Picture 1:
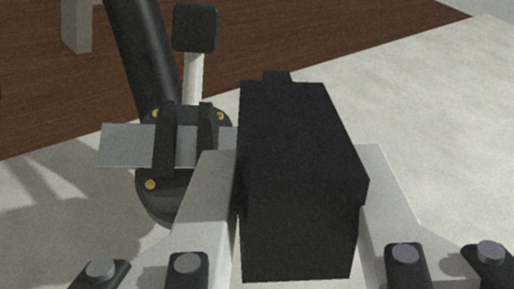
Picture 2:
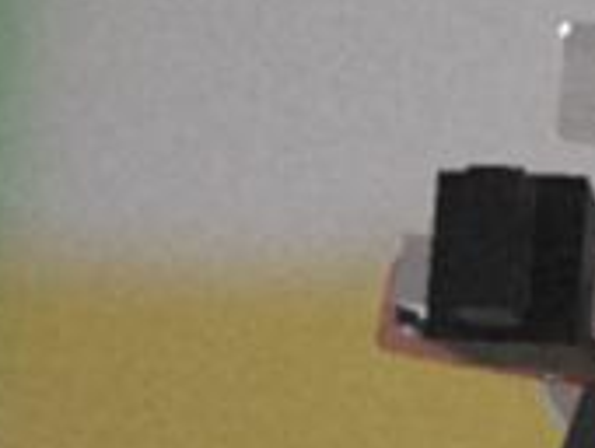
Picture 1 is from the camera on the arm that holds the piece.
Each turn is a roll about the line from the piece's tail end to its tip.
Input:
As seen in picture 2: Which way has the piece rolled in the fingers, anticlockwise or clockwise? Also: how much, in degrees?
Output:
8° anticlockwise

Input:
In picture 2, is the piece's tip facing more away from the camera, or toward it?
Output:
Toward
